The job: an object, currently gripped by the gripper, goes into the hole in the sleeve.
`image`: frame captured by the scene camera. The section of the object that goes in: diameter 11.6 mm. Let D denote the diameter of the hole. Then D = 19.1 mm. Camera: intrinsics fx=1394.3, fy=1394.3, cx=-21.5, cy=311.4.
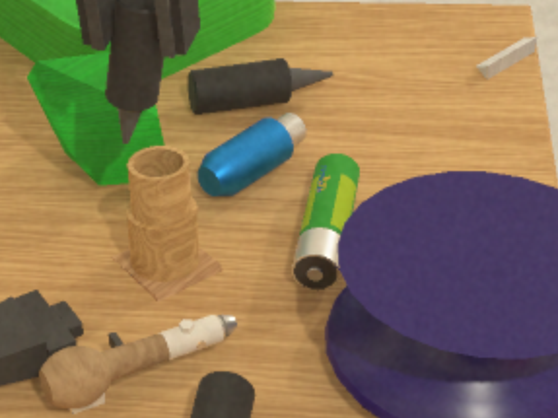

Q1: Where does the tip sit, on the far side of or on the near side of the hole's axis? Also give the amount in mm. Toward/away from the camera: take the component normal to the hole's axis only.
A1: 11.5 mm to the far side
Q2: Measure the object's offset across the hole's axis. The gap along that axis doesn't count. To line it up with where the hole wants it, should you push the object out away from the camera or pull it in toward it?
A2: Pull in
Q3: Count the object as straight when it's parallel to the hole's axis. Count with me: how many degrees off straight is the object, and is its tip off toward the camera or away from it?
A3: 4 degrees, away from the camera.
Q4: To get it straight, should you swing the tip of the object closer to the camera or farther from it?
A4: closer
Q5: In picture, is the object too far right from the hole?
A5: No
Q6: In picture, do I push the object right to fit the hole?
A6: Yes
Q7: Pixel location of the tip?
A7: (125, 142)
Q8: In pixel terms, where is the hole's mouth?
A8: (158, 162)
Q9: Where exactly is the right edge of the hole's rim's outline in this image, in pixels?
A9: (183, 160)
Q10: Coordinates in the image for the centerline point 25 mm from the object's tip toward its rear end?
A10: (132, 88)
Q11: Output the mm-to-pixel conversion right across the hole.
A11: 2.7
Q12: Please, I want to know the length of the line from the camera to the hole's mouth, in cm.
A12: 53.8 cm
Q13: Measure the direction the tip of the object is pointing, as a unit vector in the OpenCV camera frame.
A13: [-0.03, 0.73, 0.69]
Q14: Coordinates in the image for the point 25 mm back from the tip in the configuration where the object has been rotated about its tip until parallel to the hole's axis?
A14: (121, 86)
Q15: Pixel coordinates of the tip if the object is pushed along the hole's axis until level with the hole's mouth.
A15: (126, 149)
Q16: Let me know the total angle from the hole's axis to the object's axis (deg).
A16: 11
